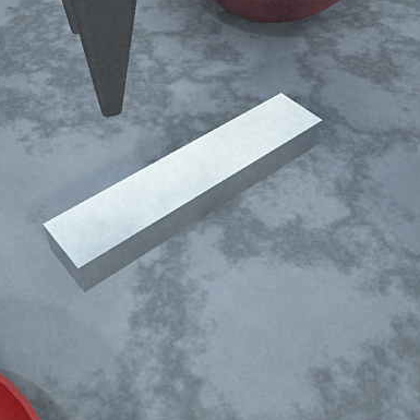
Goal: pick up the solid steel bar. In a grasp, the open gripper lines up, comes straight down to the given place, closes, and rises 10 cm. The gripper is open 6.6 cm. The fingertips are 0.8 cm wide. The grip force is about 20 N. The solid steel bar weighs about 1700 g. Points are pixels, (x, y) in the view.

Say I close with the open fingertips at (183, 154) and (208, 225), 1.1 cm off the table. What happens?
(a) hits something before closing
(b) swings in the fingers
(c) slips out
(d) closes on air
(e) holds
c
